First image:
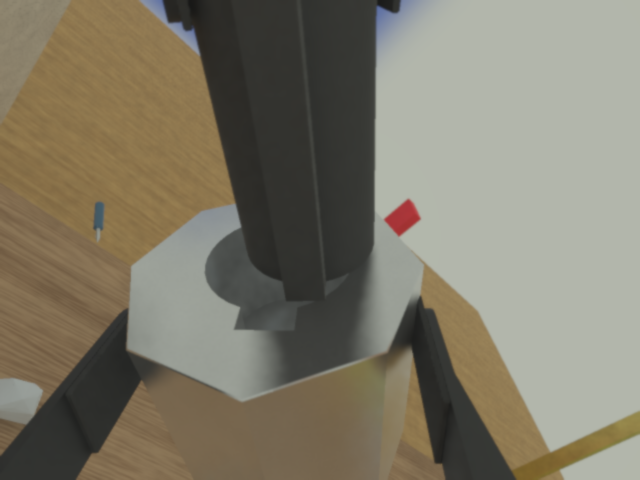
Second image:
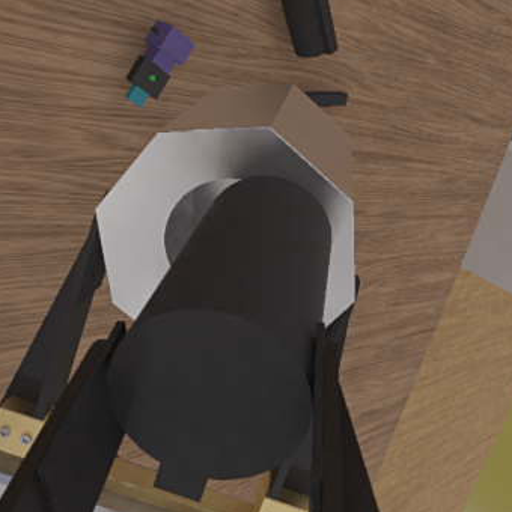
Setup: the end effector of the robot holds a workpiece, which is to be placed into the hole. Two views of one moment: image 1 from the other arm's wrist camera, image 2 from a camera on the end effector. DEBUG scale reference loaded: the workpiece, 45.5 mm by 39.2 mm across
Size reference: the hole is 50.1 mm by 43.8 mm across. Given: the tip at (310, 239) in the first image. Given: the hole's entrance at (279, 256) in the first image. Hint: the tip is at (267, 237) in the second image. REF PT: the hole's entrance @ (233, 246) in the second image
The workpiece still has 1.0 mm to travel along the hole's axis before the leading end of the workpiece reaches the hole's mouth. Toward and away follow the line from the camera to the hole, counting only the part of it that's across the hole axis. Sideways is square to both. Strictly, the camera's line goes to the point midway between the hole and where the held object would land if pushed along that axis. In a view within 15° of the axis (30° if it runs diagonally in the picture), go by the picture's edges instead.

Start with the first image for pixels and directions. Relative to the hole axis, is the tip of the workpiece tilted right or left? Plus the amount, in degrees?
right, 1°

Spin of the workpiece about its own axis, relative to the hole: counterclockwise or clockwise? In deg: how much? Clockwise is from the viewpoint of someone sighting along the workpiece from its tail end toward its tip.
counterclockwise, 1°

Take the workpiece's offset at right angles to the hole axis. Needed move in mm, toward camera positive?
5.6 mm

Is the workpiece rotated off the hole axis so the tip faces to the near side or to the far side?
far side
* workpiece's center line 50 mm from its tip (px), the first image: (291, 69)
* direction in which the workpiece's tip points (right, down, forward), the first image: [0.08, 0.79, 0.61]
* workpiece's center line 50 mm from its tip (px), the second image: (236, 323)
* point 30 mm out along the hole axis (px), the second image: (214, 291)
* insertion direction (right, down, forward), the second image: [0.09, -0.37, 0.92]
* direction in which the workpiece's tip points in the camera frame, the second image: [0.12, -0.39, 0.91]
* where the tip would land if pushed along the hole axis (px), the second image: (267, 236)
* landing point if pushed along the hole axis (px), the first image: (310, 241)

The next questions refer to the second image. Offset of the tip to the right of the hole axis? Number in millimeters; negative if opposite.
8.7
